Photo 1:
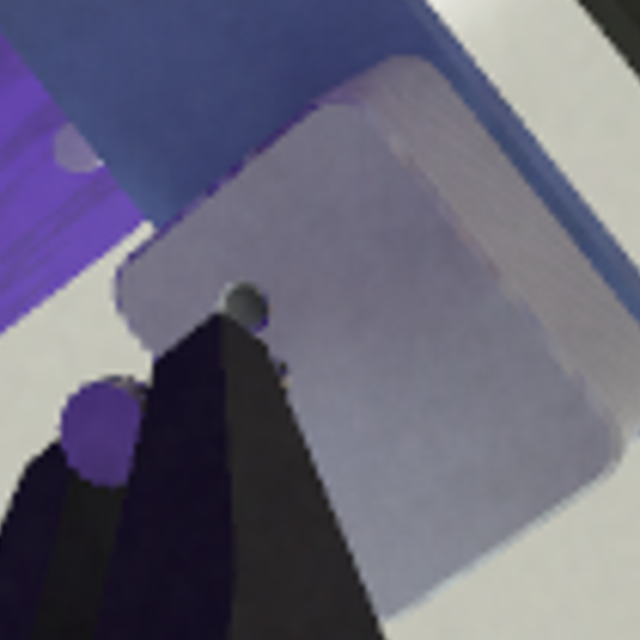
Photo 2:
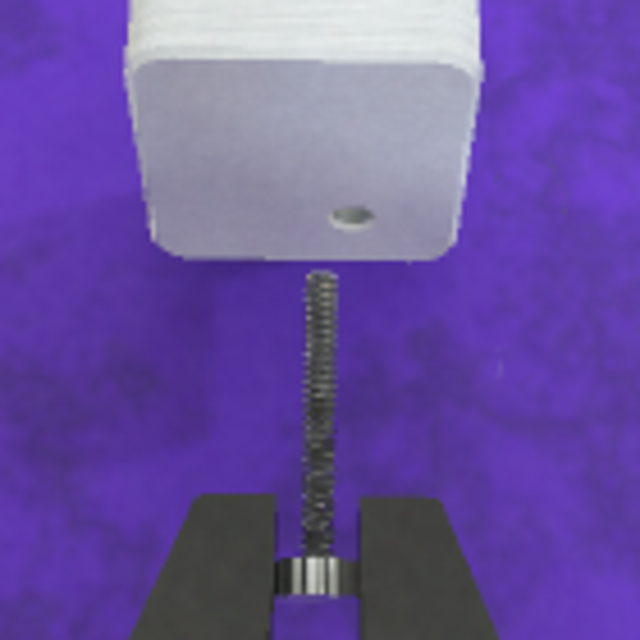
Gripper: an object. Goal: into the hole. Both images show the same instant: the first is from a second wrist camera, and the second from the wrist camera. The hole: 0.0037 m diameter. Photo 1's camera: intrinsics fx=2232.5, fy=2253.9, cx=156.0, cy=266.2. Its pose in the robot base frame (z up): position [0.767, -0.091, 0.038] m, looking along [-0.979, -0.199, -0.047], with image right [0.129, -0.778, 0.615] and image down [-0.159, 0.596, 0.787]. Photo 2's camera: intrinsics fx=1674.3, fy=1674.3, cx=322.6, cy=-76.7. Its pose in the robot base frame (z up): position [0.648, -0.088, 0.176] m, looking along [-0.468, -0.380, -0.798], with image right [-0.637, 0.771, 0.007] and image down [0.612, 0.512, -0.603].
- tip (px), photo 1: [276, 376]
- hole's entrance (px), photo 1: [243, 308]
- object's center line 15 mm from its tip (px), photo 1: [183, 408]
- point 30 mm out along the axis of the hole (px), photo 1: [90, 424]
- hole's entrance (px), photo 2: [352, 219]
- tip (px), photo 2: [321, 276]
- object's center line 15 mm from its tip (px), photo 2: [319, 455]
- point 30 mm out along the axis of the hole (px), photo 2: [351, 552]
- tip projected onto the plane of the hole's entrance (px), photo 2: [323, 189]
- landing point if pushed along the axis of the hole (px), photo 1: [312, 345]
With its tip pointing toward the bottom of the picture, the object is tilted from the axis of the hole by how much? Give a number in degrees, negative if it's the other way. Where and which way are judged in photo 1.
+8
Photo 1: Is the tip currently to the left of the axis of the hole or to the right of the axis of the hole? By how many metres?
0.0059 m right
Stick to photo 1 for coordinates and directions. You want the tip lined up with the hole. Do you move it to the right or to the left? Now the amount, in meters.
0.0059 m left
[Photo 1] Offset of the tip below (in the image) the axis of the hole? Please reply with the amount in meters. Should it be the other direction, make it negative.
+0.0024
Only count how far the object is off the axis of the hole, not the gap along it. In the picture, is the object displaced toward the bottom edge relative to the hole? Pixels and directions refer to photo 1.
Yes
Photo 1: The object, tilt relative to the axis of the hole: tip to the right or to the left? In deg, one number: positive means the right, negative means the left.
+7
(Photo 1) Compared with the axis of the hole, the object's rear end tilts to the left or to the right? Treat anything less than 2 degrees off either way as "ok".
left
